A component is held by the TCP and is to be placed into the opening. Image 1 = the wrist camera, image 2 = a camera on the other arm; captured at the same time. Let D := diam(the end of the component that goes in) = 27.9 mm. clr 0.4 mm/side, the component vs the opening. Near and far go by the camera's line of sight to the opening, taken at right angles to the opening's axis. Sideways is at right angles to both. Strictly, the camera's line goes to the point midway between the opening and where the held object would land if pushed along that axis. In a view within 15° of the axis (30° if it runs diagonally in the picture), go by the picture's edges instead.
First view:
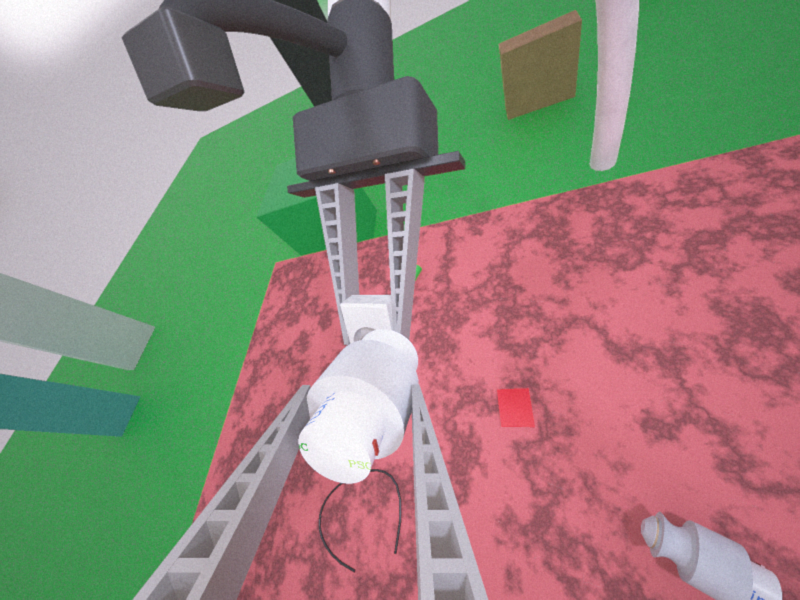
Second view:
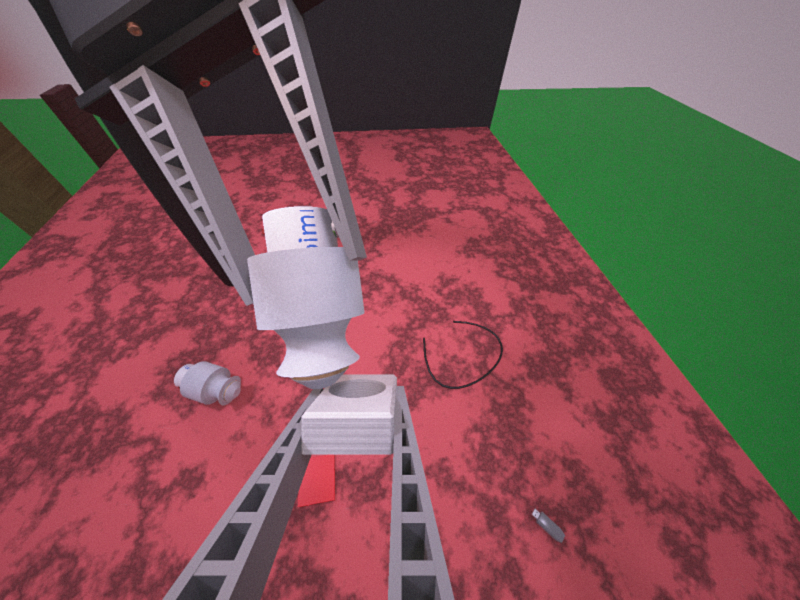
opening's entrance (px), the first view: [371, 344]
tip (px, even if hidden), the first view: [392, 348]
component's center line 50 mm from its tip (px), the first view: [364, 398]
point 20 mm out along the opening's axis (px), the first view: [356, 361]
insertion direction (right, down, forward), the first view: [0.37, -0.39, 0.84]
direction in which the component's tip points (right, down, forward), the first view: [0.26, -0.36, 0.89]
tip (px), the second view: [322, 384]
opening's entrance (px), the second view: [357, 387]
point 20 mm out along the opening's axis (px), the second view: [357, 347]
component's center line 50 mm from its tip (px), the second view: [309, 285]
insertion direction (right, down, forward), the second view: [0.00, 1.00, 0.01]
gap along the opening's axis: 0.0016 m
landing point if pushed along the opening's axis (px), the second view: [322, 387]
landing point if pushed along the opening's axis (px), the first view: [393, 346]
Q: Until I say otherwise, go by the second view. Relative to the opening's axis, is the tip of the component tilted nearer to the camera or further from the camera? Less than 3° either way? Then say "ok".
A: ok
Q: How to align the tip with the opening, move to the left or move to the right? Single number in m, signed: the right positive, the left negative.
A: 0.0173
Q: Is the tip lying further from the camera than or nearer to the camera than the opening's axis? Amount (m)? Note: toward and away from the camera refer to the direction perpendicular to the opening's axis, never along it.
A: further, 0.0040 m
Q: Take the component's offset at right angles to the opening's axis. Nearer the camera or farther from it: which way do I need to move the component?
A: Nearer the camera.
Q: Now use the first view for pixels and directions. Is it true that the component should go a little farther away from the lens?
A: Yes
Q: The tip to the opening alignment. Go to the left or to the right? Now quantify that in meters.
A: left, 0.0132 m
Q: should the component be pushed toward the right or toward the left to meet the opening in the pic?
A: toward the left
